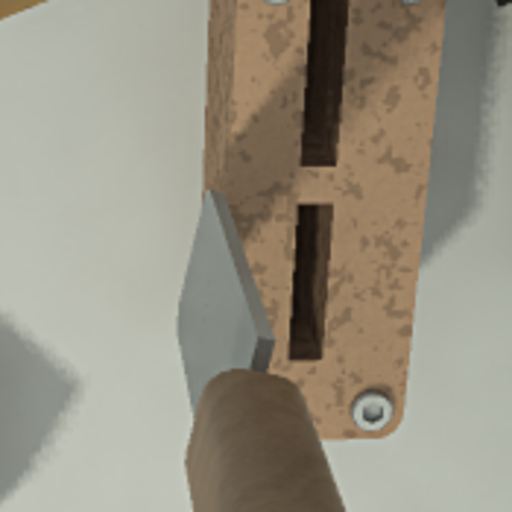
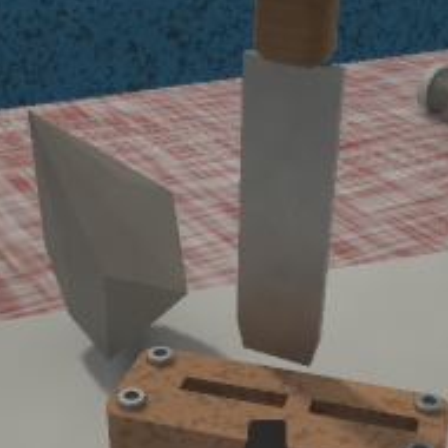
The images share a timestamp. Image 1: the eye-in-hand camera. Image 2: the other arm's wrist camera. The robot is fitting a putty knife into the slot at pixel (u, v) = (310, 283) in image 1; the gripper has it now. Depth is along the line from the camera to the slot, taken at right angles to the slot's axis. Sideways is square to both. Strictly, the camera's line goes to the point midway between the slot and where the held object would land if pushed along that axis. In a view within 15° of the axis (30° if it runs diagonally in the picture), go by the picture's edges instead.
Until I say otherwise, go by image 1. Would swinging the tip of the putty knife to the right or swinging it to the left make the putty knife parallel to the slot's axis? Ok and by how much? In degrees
0 degrees
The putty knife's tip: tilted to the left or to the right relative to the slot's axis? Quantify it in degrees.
0 degrees
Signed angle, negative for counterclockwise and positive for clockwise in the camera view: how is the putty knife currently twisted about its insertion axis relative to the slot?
11°
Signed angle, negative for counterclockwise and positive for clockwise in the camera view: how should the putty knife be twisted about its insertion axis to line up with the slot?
-11°
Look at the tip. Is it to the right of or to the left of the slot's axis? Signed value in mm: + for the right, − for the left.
-14.5
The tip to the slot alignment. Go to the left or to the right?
Right
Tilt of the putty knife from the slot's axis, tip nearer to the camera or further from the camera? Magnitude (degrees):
0 degrees
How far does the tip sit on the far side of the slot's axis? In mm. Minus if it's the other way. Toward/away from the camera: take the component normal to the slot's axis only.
-12.2
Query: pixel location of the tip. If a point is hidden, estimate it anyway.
[195, 247]
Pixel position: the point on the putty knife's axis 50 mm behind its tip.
[226, 364]
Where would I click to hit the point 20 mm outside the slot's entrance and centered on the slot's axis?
[330, 327]
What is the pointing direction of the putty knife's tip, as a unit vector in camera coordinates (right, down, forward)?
[-0.01, -0.47, 0.88]
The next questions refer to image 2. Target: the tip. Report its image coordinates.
[276, 356]
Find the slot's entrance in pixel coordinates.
[233, 392]
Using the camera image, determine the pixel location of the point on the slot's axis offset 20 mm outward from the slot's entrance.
[235, 317]
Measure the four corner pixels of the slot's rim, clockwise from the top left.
[186, 376], [289, 395], [283, 408], [178, 389]
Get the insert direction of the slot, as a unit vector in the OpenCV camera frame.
[-0.06, 0.79, 0.61]
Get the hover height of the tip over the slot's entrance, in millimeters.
0.1 mm
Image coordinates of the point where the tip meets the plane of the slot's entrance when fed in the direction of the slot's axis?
[276, 356]
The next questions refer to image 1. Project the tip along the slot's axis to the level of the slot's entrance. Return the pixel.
[195, 247]
